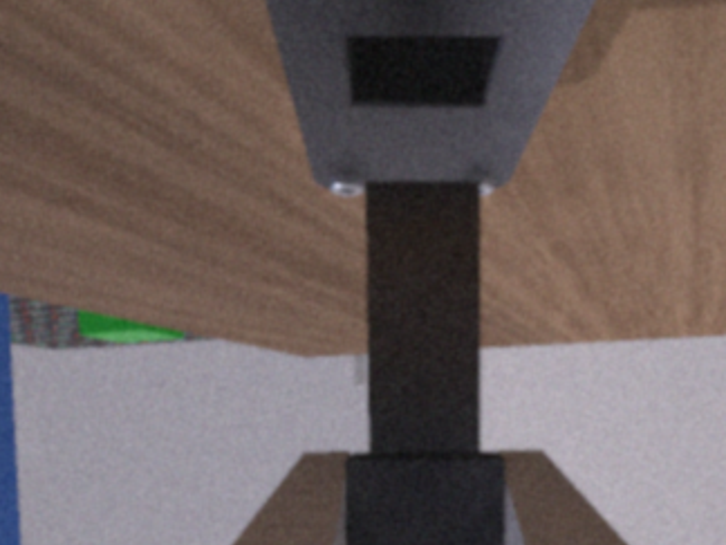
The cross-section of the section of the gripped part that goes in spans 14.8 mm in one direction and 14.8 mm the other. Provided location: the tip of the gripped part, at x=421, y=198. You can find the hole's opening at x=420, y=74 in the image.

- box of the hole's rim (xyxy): [345, 37, 501, 106]
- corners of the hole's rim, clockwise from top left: x=345, y=37, x=501, y=38, x=481, y=106, x=352, y=105
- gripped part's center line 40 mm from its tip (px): x=423, y=487
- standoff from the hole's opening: 0.0101 m
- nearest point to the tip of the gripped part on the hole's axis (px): x=420, y=162

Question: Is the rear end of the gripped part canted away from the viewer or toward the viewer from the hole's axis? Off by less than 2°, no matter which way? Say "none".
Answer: none

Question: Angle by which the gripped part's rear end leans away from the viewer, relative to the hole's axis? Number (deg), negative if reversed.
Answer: 0

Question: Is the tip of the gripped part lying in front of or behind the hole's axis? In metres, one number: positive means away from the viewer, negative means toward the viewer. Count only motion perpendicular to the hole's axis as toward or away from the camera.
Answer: 0.0139

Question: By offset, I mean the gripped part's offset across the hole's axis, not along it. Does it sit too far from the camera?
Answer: Yes.

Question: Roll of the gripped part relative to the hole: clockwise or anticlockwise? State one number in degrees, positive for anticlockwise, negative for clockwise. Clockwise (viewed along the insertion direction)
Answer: 2
